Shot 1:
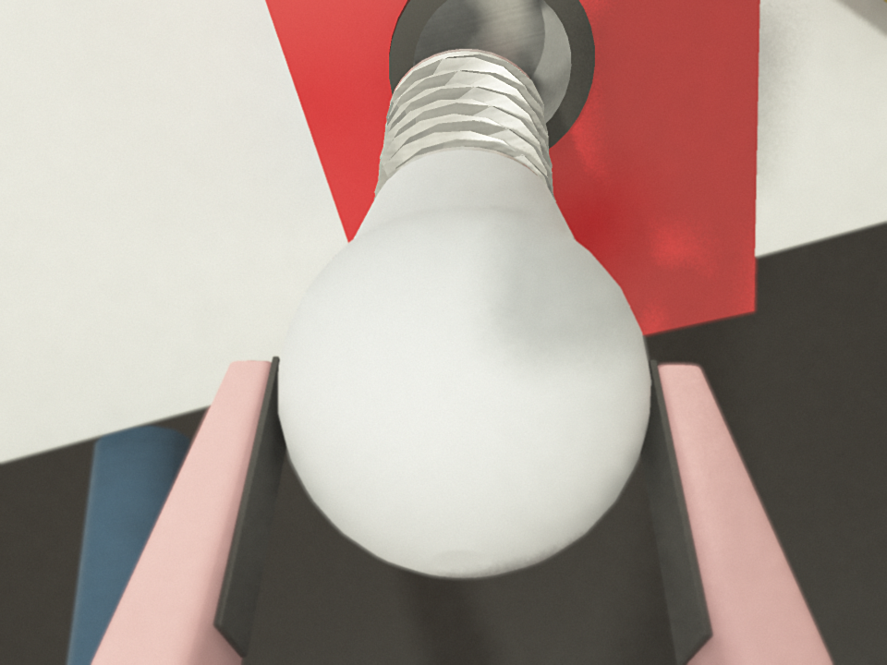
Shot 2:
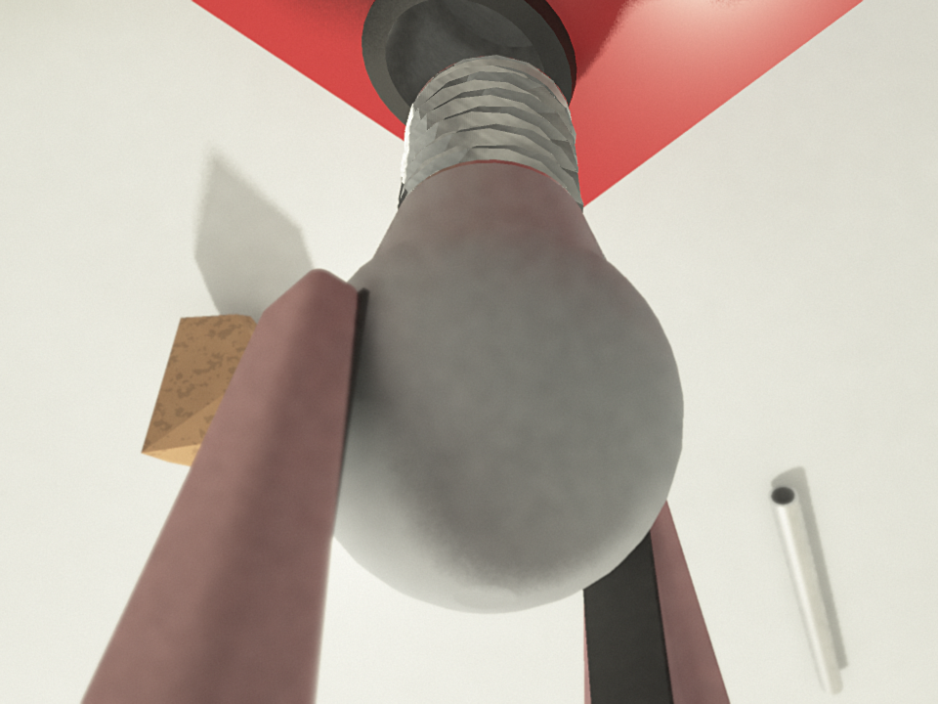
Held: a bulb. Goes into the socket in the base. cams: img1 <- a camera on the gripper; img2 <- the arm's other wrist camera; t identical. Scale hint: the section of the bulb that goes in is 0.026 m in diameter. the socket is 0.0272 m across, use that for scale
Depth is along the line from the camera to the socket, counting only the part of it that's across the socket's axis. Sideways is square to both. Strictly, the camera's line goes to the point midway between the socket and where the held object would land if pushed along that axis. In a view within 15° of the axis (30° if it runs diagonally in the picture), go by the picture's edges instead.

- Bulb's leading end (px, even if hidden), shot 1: (465, 118)
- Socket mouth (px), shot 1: (492, 71)
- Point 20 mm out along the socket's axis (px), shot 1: (507, 103)
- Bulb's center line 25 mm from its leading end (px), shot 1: (464, 222)
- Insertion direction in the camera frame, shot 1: [-0.05, -0.55, 0.83]
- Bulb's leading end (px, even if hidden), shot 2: (490, 129)
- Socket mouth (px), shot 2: (464, 75)
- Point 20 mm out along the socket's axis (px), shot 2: (425, 162)
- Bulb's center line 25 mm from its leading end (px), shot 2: (489, 238)
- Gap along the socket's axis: 10.3 mm
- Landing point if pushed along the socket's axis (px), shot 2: (507, 85)
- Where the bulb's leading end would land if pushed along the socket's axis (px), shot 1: (460, 101)

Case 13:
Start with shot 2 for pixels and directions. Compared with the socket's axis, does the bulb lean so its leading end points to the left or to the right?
Left

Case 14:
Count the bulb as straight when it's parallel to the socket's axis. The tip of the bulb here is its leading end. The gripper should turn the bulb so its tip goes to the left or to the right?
So the tip goes to the right.

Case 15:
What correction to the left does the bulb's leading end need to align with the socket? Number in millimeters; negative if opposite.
7.0

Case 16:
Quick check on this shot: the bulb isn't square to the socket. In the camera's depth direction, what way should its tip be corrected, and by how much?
Toward the camera, 13.7°

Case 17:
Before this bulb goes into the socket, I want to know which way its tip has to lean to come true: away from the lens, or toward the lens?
Toward the lens

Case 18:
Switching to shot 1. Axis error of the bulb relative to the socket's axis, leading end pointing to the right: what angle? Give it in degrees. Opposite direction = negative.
10.2

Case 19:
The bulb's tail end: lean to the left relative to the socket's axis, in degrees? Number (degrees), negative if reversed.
10.2

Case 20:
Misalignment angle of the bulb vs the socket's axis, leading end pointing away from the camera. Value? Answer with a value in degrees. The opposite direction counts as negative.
-14.7

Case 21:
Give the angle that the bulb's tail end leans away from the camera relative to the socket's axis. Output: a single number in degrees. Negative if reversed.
14.7
